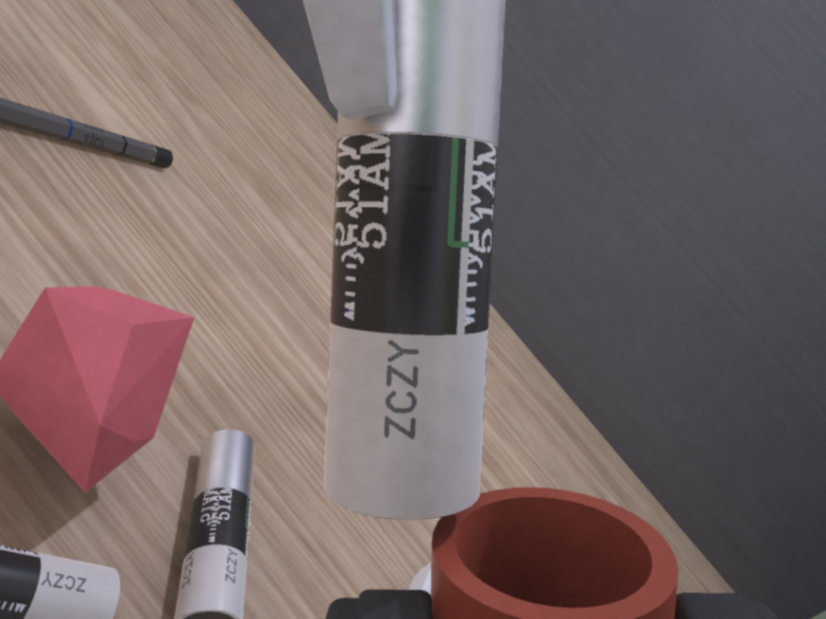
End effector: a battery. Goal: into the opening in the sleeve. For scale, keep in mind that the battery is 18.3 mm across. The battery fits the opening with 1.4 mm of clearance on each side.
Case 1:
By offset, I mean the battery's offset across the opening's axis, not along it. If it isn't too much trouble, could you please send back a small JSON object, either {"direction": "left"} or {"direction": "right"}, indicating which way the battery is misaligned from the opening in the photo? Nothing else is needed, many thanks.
{"direction": "left"}
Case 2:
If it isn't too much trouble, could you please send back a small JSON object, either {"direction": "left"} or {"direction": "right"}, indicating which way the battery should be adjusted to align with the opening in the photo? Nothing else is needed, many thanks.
{"direction": "right"}
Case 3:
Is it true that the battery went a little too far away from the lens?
Yes
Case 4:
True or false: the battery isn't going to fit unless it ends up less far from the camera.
True
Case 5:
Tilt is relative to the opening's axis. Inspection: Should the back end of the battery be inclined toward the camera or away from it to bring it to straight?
The back end should be inclined 7.3° toward the camera.
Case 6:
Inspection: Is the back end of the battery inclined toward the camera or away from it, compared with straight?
The back end is inclined 7.3° away from the camera.
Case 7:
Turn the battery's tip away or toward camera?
away
